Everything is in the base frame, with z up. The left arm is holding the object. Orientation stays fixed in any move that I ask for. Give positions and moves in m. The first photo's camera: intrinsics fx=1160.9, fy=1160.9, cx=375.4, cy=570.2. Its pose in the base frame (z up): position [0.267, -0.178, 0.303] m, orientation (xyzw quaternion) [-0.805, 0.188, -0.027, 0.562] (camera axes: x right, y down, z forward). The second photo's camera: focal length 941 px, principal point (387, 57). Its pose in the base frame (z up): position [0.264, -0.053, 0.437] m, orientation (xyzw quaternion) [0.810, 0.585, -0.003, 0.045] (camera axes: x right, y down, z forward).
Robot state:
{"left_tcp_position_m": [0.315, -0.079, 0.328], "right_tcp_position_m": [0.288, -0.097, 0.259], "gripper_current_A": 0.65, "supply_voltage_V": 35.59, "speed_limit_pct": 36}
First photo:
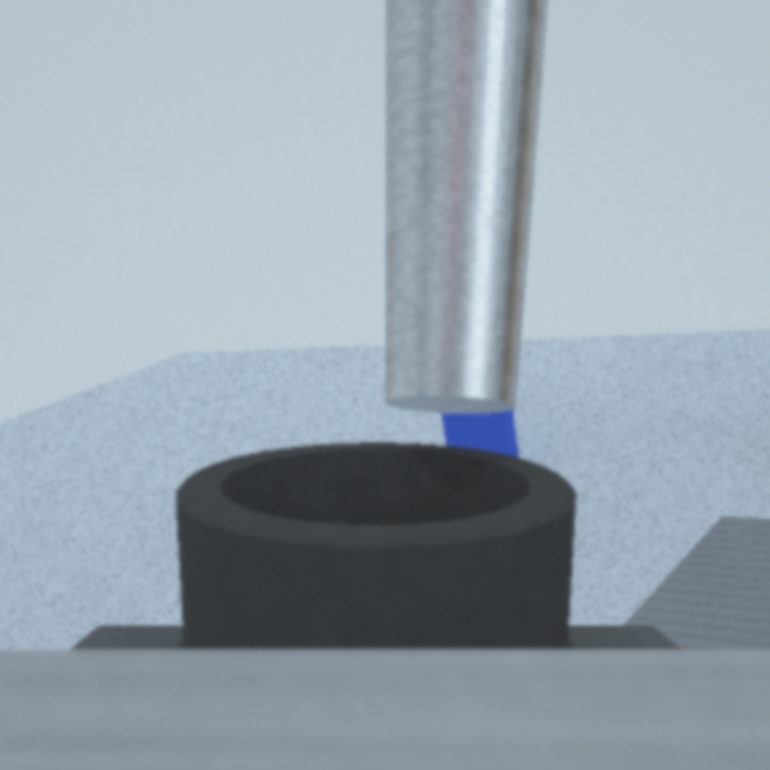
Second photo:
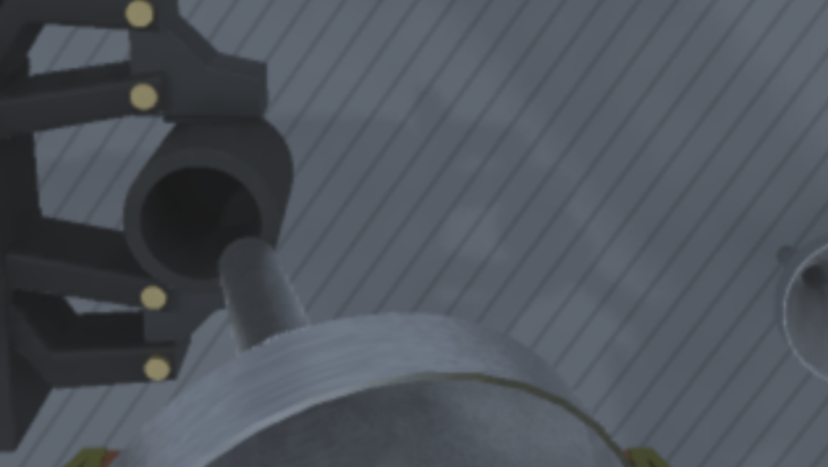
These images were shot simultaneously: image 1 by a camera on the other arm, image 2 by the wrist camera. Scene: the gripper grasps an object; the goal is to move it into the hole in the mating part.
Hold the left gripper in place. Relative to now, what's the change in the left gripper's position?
[0.000, 0.000, 0.000]
